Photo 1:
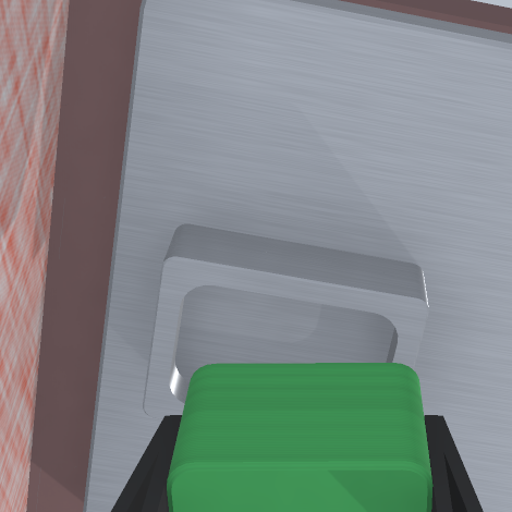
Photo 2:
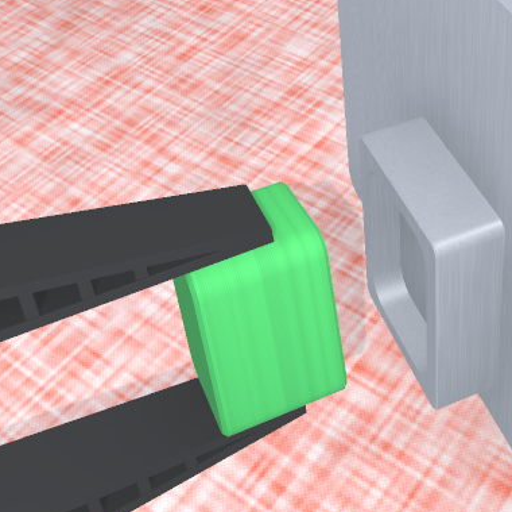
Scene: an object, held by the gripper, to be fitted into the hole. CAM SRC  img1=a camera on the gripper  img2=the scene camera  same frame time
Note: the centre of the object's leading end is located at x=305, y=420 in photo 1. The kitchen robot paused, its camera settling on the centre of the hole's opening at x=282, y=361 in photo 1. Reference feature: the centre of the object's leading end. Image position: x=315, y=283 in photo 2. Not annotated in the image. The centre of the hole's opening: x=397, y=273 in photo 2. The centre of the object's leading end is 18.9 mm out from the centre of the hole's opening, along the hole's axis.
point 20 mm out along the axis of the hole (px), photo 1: x=275, y=422
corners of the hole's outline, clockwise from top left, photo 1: x=183, y=280, x=403, y=318, x=373, y=436, x=165, y=402
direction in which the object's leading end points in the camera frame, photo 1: [-0.01, -0.42, 0.91]
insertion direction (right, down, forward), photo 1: [0.00, -0.39, 0.92]
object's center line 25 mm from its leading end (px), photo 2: x=203, y=324
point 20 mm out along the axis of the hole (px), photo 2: x=313, y=304
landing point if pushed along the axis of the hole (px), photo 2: x=395, y=254
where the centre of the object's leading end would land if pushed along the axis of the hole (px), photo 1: x=309, y=362
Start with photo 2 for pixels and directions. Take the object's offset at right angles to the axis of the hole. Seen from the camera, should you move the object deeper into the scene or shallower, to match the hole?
Deeper
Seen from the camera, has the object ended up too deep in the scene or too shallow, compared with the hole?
Too shallow
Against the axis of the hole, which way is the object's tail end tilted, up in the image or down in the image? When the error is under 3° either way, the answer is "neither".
neither
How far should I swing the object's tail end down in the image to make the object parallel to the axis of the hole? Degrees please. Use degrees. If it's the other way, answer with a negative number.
-1
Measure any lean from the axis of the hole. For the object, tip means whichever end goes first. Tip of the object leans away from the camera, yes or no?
Yes
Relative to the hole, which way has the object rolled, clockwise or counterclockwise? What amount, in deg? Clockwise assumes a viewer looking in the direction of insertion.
counterclockwise, 11°
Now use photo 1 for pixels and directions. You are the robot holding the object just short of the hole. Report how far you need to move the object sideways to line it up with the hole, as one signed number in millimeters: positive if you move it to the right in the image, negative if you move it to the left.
-5.6 mm
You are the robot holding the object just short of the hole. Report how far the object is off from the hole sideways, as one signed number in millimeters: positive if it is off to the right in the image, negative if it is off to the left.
+5.6 mm
